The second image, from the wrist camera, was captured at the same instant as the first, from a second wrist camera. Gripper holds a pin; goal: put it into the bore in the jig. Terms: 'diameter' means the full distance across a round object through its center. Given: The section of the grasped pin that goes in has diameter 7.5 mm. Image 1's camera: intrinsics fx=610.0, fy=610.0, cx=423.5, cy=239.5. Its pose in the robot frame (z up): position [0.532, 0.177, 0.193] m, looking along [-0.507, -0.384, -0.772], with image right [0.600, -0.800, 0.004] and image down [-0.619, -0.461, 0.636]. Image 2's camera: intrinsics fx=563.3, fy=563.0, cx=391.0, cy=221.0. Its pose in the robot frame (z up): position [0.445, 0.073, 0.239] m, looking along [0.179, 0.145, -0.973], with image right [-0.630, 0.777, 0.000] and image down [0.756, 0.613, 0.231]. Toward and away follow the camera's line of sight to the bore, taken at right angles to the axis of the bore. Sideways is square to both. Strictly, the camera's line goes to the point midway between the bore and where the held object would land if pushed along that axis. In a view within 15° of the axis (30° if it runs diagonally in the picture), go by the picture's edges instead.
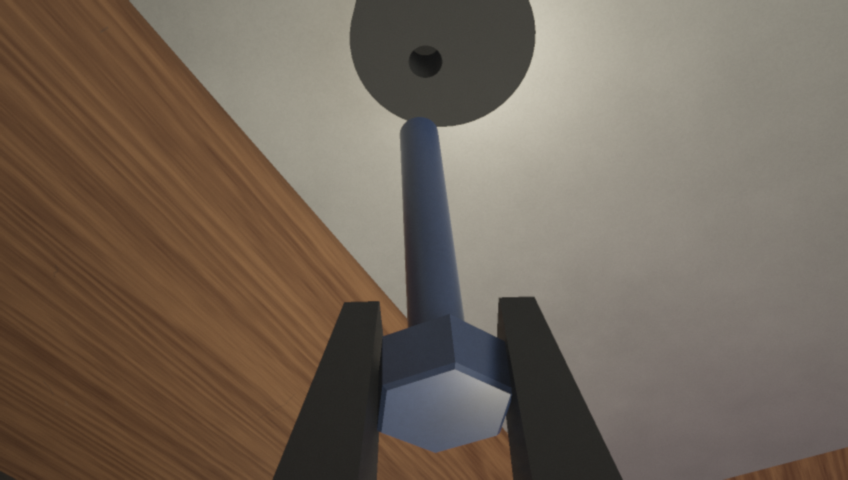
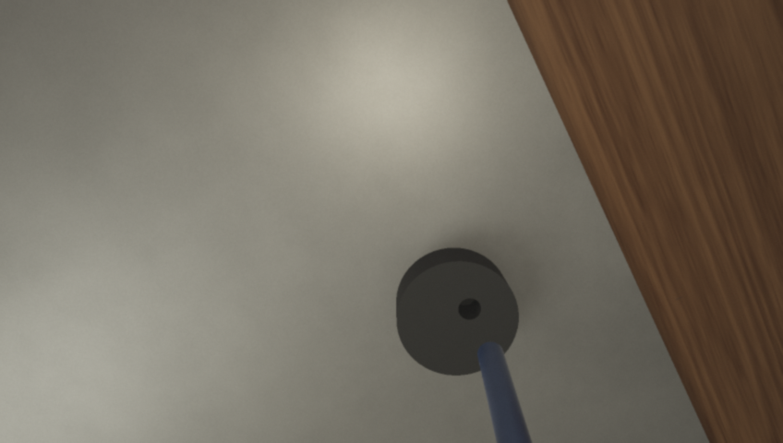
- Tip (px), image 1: (419, 134)
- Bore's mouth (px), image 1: (425, 61)
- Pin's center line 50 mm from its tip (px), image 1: (436, 328)
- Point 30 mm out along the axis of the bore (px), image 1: (426, 124)
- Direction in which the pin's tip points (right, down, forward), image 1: [-0.05, -0.63, 0.77]
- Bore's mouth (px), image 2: (469, 309)
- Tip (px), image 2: (490, 353)
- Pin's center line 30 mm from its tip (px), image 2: (506, 412)
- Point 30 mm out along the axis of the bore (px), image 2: (483, 347)
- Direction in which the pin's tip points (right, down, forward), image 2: [0.05, -0.23, 0.97]
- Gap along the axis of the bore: 33.8 mm
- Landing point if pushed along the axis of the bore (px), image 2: (473, 309)
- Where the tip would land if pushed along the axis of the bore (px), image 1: (419, 62)
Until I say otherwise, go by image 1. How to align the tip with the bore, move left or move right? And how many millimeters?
Right, 1.4 mm
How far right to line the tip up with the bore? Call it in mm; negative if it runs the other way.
1.4
